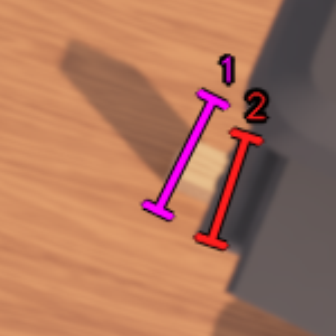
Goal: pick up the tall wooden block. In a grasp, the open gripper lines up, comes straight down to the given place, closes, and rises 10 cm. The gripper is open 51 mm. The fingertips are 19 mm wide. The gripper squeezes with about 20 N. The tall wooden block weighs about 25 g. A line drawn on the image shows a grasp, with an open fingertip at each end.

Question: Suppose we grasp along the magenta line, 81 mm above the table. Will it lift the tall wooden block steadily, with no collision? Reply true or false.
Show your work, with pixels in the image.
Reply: Open fingertips: (158, 210) and (213, 99)
Way in: clear.
Between the pads: nothing. They close 10 mm short of it.
Answer: false
